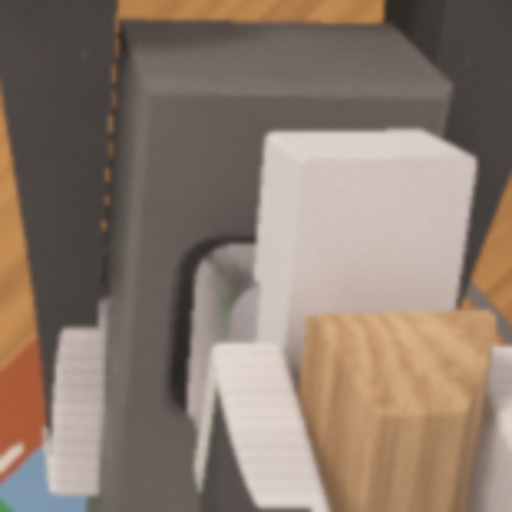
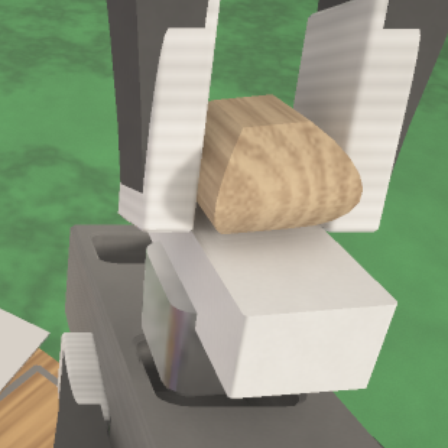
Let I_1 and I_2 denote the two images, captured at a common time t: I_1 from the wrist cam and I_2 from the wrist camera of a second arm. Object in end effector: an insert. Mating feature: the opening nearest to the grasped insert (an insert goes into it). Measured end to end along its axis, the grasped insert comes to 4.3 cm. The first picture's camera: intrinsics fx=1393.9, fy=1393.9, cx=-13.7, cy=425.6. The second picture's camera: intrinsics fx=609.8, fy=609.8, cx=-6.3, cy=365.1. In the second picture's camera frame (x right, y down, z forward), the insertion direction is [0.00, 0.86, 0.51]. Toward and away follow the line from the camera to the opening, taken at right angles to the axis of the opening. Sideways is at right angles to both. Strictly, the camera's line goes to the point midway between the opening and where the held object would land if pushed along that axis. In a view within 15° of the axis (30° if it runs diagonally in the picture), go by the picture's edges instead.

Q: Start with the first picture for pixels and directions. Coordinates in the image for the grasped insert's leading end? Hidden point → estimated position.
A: (285, 335)
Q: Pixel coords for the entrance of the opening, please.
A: (273, 335)
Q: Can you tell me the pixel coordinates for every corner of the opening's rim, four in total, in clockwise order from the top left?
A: (184, 243), (386, 246), (355, 421), (167, 418)
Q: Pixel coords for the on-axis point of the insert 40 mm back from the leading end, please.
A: (400, 466)
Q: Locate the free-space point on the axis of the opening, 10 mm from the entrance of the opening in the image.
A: (287, 371)
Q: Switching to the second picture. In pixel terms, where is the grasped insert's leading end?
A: (218, 351)
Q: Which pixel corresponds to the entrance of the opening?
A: (212, 365)
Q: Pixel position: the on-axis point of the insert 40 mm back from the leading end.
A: (254, 131)
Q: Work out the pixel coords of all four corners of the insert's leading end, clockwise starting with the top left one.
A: (140, 321), (260, 311), (310, 387), (169, 398)
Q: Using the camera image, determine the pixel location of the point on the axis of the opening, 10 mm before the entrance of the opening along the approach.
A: (222, 318)
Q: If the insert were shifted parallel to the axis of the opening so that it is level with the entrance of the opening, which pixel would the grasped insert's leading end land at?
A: (213, 371)
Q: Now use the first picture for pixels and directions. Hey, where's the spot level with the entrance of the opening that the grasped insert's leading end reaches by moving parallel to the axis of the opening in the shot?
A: (279, 320)
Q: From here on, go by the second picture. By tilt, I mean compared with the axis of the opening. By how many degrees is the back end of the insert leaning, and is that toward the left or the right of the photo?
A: 2°, toward the left.
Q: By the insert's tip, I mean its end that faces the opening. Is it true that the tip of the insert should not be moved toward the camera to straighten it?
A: No
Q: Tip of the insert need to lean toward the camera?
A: Yes
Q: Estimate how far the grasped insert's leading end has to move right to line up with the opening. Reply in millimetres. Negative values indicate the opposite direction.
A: -0.4
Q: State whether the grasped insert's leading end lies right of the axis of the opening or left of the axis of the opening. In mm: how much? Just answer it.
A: right, 0.4 mm
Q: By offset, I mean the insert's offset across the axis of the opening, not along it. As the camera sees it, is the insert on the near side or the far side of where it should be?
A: the near side
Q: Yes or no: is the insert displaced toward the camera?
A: Yes
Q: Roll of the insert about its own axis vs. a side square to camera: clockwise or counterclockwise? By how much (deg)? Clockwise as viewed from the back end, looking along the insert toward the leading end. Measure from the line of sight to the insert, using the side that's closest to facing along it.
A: counterclockwise, 22°
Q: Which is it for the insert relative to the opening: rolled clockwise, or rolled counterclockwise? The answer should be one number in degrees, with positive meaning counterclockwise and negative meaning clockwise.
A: 0
